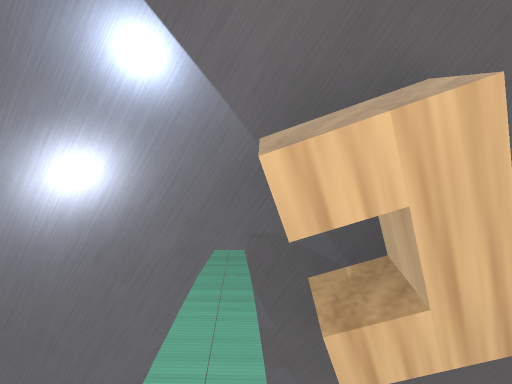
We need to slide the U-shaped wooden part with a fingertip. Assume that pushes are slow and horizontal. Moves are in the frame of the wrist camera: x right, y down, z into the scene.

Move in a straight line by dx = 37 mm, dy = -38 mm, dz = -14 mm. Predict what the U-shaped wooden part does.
It slides, and turns clockwise by about 35° (seen from above).

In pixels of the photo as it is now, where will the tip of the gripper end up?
(360, 139)
